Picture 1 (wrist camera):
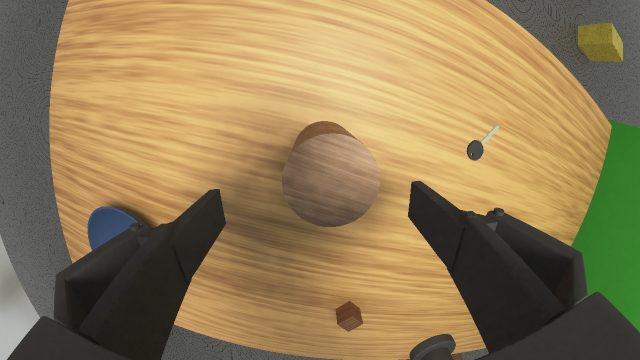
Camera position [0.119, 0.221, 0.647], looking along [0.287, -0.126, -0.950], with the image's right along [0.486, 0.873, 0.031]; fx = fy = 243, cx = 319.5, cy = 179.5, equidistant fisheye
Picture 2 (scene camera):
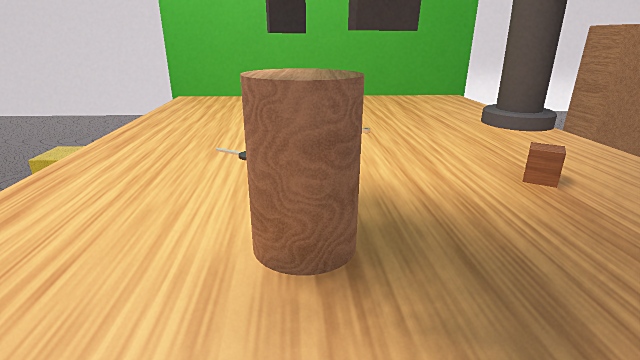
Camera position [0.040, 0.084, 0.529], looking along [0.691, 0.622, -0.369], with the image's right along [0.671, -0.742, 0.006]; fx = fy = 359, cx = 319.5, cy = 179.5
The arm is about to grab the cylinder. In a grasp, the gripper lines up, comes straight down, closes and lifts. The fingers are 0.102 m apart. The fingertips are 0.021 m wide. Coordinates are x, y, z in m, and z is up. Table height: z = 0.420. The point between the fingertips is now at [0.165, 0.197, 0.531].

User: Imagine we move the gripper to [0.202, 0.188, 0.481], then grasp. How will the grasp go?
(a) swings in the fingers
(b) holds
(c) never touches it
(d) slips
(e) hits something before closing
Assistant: c

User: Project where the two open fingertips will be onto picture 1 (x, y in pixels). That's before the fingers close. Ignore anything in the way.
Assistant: [263, 223] and [392, 217]

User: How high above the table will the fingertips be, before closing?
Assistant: 0.061 m

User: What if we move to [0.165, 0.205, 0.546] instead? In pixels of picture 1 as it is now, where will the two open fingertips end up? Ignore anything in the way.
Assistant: [224, 212] and [433, 203]

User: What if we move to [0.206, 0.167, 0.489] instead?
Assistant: [243, 243] and [373, 238]
